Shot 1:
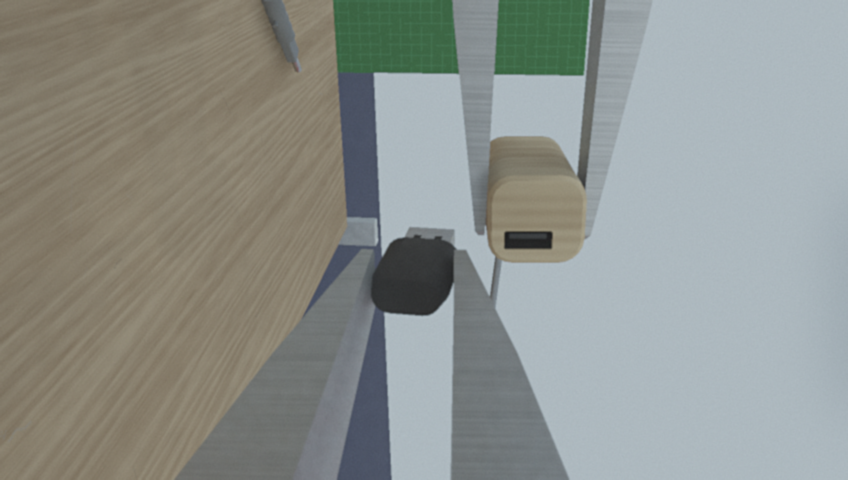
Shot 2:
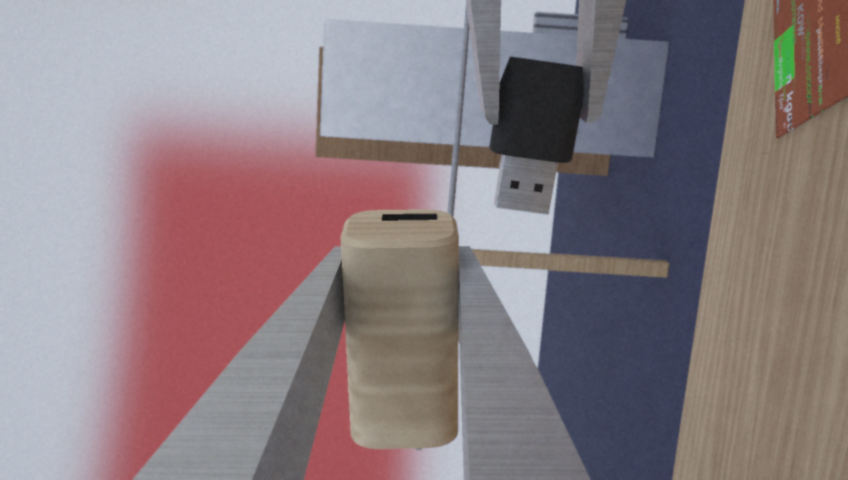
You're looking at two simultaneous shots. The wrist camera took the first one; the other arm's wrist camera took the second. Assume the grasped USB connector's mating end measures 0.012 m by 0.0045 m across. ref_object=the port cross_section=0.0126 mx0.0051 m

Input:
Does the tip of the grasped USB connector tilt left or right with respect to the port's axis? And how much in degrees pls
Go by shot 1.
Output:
Right, 9°

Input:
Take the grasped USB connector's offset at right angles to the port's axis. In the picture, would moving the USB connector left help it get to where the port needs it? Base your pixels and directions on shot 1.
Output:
No

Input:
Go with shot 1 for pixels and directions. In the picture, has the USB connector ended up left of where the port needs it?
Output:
Yes

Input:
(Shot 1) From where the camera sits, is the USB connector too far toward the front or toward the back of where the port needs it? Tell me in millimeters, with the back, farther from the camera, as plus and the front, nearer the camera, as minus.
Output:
-4.2 mm

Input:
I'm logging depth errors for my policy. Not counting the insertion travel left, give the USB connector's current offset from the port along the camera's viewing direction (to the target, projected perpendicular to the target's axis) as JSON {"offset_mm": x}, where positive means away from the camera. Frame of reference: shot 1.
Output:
{"offset_mm": -4.2}

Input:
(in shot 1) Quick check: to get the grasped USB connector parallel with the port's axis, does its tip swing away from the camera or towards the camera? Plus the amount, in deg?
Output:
Away, 5°

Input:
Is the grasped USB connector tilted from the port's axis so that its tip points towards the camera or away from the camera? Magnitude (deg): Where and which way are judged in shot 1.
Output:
Towards, 5°
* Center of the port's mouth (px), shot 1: [528, 240]
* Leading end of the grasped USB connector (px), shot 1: [432, 235]
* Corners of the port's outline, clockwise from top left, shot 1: [504, 231], [553, 231], [552, 249], [503, 249]
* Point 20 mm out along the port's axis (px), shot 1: [535, 268]
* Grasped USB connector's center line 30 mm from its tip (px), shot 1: [407, 292]
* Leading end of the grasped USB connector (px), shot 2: [520, 209]
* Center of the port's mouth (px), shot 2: [409, 217]
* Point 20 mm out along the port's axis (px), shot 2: [407, 129]
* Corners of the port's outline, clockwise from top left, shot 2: [382, 214], [437, 213], [437, 220], [381, 221]
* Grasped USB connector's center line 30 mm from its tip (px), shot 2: [544, 73]
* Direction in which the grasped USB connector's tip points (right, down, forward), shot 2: [-0.14, 0.96, 0.23]
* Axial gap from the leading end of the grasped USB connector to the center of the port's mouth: 1.9 mm
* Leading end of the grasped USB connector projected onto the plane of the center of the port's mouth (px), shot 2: [520, 217]
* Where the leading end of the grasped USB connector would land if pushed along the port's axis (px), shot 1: [432, 233]

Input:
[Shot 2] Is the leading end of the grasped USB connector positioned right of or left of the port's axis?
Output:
Right

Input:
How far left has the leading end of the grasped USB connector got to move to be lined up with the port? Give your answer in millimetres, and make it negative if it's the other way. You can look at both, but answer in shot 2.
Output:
25.0
